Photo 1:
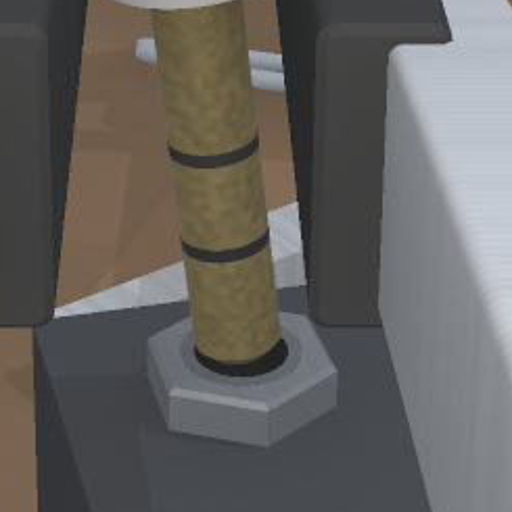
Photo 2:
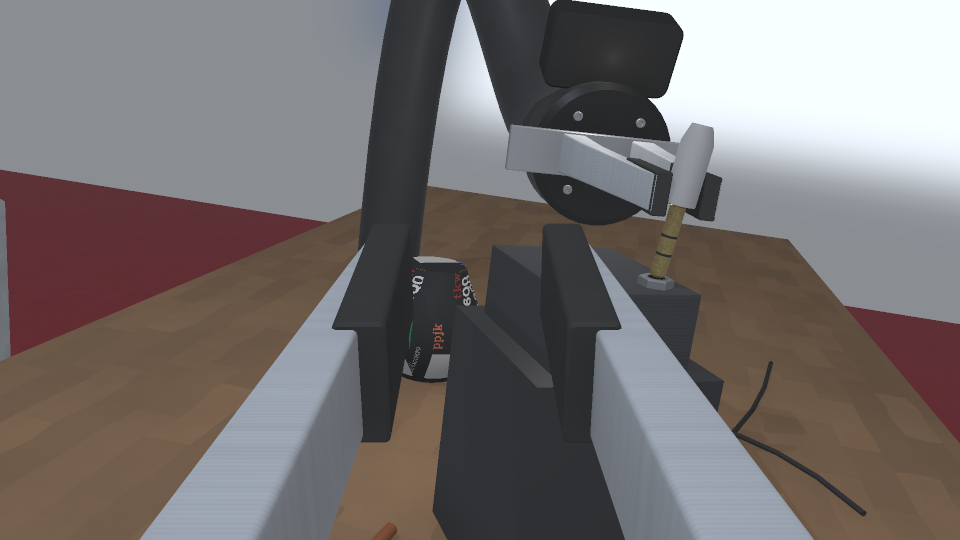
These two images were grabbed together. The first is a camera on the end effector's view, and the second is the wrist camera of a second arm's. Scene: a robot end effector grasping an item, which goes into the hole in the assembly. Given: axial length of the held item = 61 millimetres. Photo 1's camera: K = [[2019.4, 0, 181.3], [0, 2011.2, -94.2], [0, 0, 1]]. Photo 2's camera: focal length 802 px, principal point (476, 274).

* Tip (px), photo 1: (238, 347)
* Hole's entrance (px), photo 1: (241, 350)
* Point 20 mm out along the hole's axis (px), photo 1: (244, 106)
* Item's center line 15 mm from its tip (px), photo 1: (216, 165)
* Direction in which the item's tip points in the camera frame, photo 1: [0.12, 0.93, 0.35]
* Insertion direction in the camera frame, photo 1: [0.00, 0.93, 0.36]
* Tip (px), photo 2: (657, 276)
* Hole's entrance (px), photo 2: (656, 277)
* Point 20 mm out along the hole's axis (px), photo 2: (665, 228)
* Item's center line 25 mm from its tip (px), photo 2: (675, 216)
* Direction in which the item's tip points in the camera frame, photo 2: [-0.23, 0.94, 0.25]
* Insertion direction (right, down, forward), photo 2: [-0.11, 0.96, 0.25]
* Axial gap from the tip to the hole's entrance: 0 mm
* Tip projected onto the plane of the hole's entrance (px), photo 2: (656, 277)
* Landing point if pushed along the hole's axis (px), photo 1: (238, 351)
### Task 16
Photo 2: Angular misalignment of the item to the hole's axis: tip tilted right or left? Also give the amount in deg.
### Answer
6° left
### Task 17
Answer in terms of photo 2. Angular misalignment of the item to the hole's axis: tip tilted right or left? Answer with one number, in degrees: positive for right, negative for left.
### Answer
-6
